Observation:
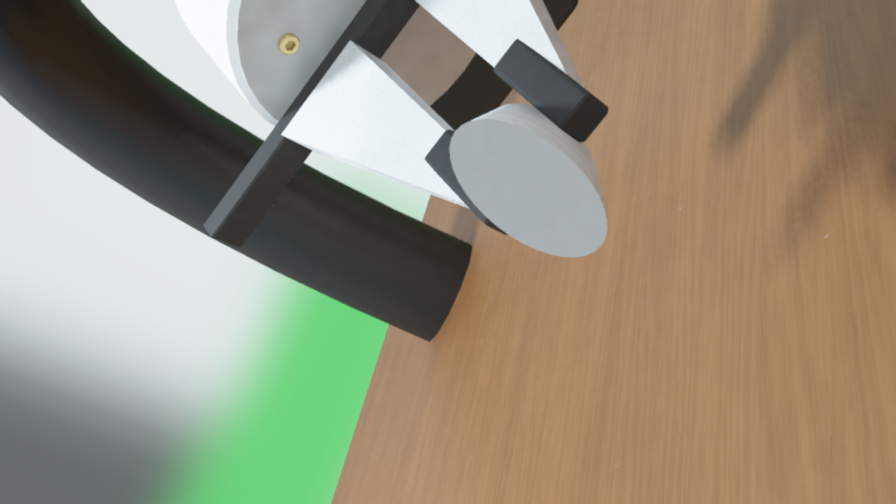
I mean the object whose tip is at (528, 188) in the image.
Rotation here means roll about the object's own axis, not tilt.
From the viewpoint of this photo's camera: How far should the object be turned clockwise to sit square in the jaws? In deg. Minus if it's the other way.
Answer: 0
